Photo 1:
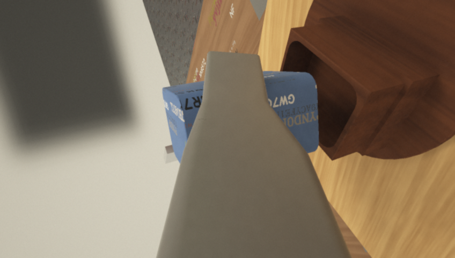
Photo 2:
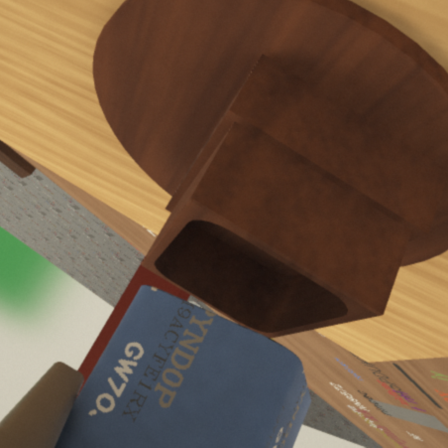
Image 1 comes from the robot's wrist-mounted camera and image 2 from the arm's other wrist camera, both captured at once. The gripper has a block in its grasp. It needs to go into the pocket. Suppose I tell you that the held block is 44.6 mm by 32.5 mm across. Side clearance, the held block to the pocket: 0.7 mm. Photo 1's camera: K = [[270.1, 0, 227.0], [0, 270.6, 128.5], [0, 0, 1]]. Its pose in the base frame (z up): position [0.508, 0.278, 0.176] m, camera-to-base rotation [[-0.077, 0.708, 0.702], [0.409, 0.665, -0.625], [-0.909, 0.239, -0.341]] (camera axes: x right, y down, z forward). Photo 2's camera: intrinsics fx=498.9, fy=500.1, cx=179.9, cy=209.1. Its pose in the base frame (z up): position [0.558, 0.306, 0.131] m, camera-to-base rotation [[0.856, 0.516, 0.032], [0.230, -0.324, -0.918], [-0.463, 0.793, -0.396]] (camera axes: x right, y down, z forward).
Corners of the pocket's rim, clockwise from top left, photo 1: (291, 35), (362, 93), (329, 153), (276, 93)
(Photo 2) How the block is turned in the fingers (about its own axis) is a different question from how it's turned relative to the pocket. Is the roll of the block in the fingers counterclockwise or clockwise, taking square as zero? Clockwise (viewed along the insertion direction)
Counterclockwise
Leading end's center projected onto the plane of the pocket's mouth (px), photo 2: (256, 297)
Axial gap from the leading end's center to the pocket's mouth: 12 mm
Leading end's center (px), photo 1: (286, 107)
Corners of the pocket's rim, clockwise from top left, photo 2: (197, 210), (363, 311), (261, 335), (149, 267)
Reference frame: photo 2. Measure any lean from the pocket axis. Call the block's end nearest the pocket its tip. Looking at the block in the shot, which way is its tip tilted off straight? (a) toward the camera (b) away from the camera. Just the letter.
a
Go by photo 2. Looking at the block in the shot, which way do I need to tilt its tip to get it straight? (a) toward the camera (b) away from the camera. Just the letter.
b
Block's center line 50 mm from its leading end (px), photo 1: (177, 131)
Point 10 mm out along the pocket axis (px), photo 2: (215, 326)
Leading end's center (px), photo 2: (232, 347)
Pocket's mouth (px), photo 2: (236, 285)
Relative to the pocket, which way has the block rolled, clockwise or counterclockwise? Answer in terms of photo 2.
Counterclockwise
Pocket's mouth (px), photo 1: (310, 93)
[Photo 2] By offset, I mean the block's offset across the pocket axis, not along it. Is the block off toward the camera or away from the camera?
away from the camera
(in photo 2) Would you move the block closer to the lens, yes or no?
Yes
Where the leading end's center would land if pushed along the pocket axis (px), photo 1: (307, 102)
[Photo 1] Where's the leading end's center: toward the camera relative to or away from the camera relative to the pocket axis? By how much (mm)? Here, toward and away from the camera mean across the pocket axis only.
Away, 3 mm
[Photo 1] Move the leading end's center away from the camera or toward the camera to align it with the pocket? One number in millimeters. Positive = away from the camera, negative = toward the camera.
-3
